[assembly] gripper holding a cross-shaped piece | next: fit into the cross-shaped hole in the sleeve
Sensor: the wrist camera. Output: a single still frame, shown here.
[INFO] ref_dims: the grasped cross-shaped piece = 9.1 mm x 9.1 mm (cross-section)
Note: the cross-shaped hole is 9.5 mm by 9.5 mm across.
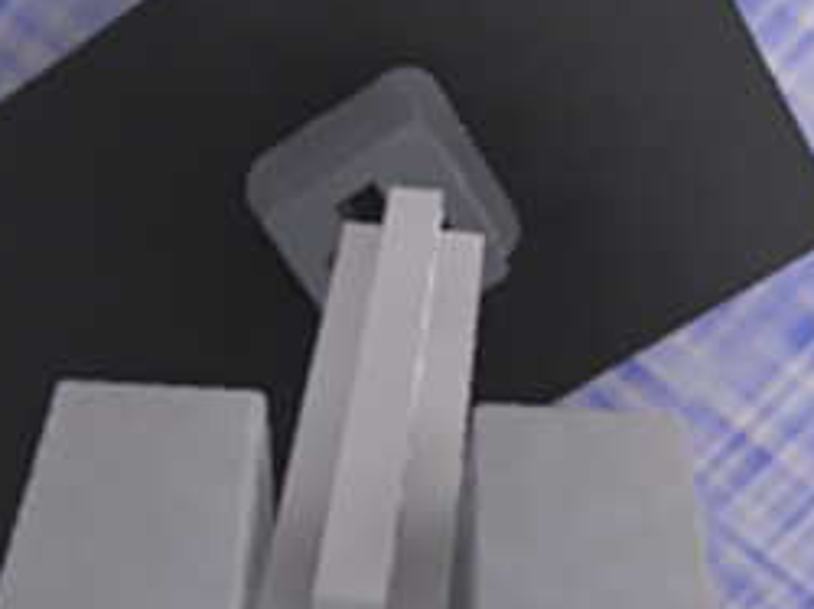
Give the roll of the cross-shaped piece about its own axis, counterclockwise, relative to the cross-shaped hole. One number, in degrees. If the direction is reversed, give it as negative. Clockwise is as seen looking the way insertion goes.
-36
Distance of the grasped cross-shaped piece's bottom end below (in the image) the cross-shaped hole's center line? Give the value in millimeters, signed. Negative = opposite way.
-3.3
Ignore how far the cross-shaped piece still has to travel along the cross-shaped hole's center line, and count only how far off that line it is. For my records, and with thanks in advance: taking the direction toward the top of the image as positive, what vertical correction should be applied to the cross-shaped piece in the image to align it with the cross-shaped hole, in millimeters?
-3.3 mm
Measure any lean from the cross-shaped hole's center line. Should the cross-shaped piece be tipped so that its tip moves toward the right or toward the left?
Its tip should move toward the left.
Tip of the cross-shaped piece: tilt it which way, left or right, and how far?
7° to the left
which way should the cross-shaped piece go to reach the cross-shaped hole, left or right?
left
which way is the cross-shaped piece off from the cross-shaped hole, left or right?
right
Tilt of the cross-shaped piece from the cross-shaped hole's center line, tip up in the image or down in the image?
Up
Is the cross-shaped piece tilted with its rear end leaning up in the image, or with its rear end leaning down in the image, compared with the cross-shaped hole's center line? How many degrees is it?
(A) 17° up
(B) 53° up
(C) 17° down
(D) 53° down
C
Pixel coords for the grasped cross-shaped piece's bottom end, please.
x=412, y=250
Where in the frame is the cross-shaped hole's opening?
x=387, y=245
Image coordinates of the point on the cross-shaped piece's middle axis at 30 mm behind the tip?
x=363, y=558
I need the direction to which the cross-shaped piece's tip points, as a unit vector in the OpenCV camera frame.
[0.13, -0.66, 0.74]
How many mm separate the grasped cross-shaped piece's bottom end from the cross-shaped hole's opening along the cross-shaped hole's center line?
Hard to tell from nearly end-on: about 5 to 17 mm. A look from the side would help.
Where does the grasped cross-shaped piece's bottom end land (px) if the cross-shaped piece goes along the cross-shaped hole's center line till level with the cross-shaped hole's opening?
x=405, y=202
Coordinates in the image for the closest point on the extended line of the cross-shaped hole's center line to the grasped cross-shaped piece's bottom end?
x=392, y=298
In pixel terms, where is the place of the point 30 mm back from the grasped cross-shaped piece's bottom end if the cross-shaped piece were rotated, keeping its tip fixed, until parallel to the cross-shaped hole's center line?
x=438, y=412
